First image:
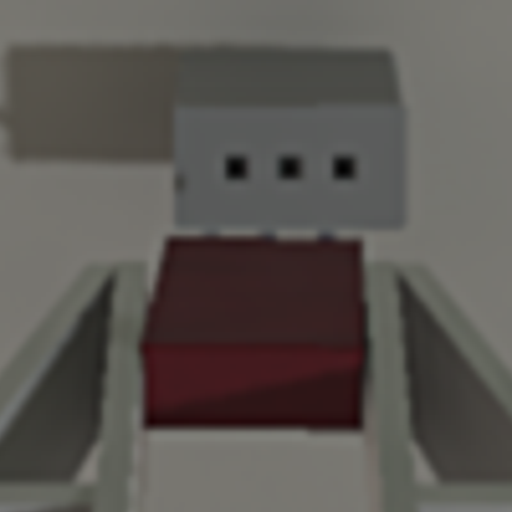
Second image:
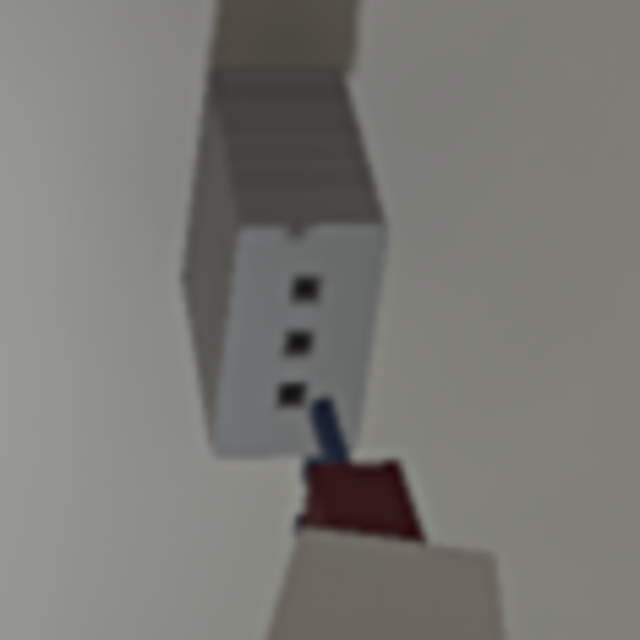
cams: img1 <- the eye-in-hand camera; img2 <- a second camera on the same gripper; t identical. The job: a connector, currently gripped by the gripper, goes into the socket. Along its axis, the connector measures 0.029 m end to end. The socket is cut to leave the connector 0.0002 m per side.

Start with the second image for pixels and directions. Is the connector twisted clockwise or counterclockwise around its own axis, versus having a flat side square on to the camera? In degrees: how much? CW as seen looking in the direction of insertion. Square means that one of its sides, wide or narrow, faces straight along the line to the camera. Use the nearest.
20 deg clockwise
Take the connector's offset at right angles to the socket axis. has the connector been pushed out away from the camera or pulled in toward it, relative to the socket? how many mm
pulled in toward the camera, 1.7 mm
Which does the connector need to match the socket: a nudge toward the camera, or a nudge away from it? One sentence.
It needs a nudge away from the camera.
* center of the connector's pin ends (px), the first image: [268, 241]
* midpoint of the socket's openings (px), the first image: [290, 168]
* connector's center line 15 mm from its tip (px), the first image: [260, 310]
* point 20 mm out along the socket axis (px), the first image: [294, 260]
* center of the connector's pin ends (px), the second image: [312, 464]
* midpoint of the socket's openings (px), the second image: [299, 343]
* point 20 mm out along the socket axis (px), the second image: [355, 592]
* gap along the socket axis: 0.0121 m
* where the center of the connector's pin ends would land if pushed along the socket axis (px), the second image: [281, 321]
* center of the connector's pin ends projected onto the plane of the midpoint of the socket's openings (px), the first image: [267, 186]
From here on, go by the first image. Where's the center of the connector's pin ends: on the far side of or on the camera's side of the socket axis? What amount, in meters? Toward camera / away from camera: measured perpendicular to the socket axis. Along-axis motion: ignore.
0.0011 m to the far side
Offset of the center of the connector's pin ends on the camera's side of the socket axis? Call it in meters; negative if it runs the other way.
-0.0011
